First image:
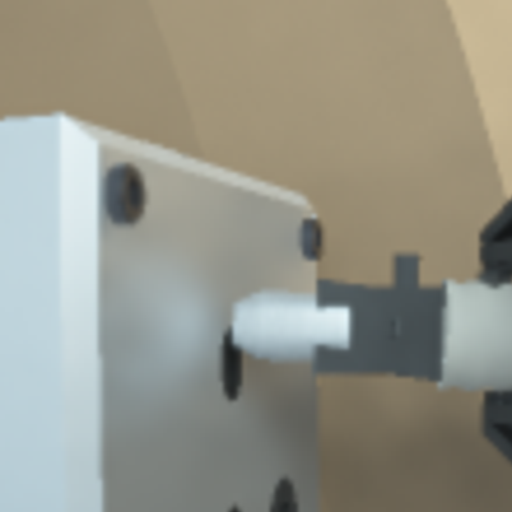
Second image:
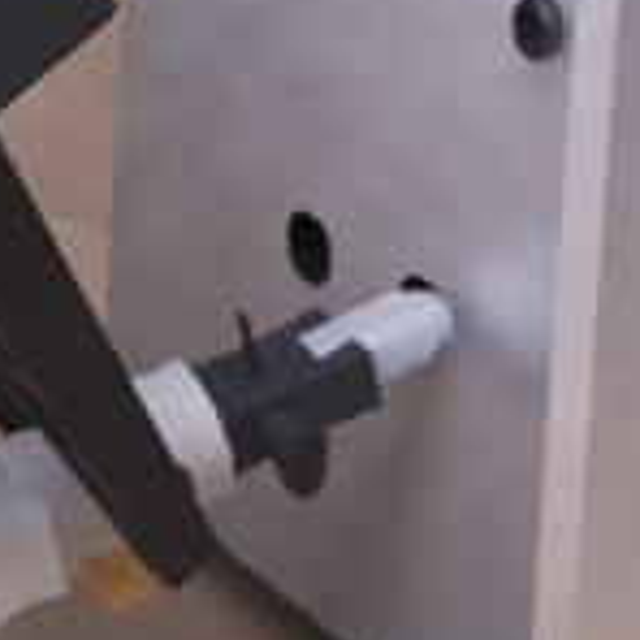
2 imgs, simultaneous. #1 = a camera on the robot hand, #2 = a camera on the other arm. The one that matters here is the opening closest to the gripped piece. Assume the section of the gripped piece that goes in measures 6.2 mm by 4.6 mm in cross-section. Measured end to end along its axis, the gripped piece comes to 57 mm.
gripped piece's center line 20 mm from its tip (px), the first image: (453, 334)
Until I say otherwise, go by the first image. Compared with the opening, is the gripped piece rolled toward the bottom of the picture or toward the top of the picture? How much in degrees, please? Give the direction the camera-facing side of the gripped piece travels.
up, 3°
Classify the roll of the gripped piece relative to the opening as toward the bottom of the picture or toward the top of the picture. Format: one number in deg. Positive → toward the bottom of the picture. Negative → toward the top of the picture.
-3
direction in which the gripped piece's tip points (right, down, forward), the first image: [-1.00, -0.05, 0.00]
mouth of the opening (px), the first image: (231, 364)
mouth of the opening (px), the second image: (422, 315)
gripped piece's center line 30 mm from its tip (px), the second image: (49, 498)
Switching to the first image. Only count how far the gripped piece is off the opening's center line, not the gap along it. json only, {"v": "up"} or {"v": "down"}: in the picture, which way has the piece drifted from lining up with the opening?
{"v": "up"}
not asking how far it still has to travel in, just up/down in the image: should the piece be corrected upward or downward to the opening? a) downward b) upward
a
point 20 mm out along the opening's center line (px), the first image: (445, 362)
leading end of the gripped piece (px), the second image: (440, 312)
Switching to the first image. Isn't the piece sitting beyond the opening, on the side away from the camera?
No
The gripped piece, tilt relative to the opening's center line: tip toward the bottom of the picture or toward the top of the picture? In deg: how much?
up, 4°
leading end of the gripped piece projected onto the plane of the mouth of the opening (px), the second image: (450, 310)
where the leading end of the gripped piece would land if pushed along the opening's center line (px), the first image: (225, 323)
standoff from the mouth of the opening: 0.9 mm
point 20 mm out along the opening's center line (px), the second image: (171, 359)
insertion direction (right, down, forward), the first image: [-0.95, 0.01, 0.31]
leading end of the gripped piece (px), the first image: (234, 323)
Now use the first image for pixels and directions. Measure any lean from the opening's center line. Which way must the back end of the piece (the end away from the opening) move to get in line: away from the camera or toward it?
Toward it
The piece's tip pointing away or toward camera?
toward
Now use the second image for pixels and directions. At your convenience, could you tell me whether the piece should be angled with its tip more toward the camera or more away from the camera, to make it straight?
Away
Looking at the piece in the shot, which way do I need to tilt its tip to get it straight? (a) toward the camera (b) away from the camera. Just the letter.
b
